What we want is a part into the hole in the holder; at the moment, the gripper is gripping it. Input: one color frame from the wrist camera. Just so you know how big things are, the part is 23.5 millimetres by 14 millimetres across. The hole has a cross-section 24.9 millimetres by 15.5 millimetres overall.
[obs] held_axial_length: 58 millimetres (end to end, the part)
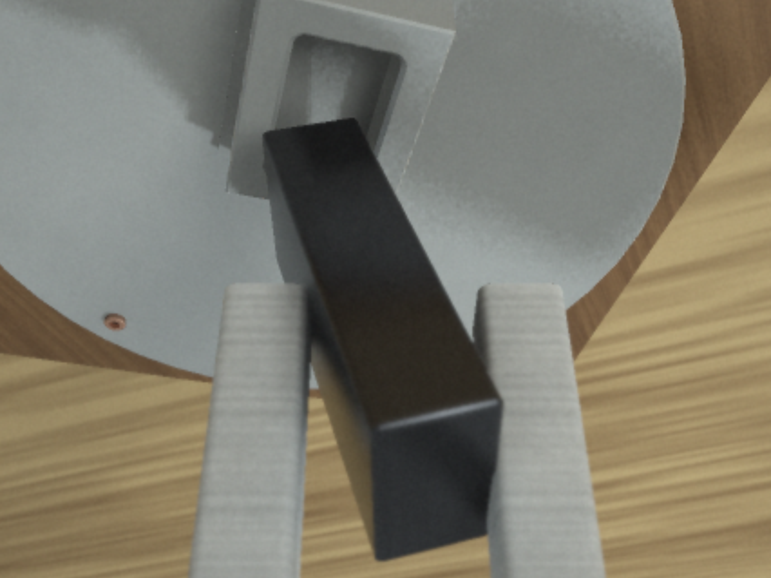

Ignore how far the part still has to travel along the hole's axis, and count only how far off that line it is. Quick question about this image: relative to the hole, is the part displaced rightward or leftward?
It's displaced leftward.
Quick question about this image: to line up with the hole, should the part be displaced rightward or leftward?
It should be displaced rightward.
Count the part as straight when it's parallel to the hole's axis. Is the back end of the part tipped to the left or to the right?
right
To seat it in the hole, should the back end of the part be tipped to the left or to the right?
left
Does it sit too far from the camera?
Yes.
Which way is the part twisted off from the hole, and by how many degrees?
Counterclockwise, 15°
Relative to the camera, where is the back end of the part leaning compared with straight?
Toward the camera
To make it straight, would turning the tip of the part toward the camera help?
Yes
